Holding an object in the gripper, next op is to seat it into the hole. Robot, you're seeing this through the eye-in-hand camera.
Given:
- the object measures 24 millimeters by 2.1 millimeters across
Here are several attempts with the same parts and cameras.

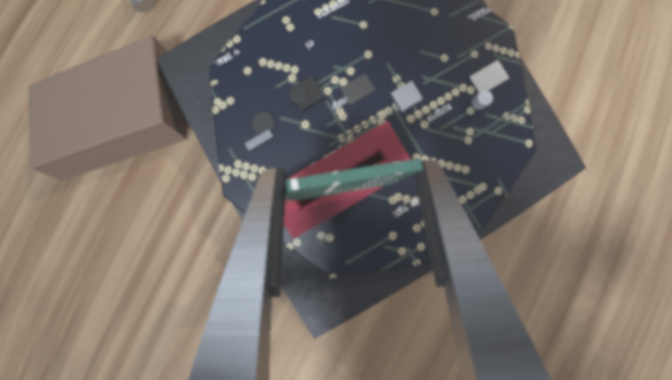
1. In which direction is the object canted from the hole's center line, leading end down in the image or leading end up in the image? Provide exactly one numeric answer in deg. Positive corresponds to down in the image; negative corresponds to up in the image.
+4.2
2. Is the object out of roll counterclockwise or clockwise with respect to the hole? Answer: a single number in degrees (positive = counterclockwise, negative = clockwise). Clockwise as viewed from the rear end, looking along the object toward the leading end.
-21.0
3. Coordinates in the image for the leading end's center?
[336, 189]
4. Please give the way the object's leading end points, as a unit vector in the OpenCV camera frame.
[-0.19, 0.19, 0.96]

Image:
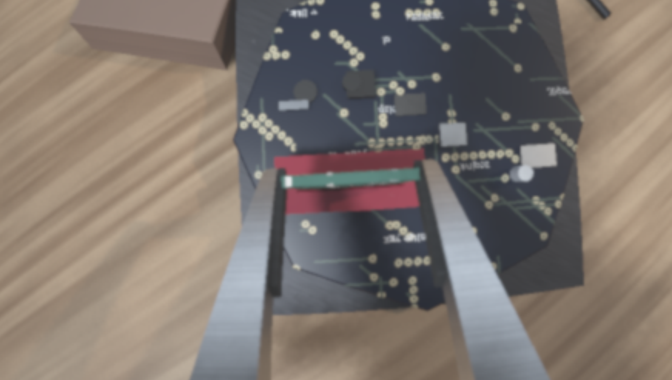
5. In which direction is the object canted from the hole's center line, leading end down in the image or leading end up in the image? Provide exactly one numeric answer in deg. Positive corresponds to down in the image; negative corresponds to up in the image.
0.0
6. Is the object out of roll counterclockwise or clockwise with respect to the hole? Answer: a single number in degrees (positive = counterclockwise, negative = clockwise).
0.0
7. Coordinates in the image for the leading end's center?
[350, 181]
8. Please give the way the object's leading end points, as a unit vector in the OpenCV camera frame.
[-0.06, 0.12, 0.99]
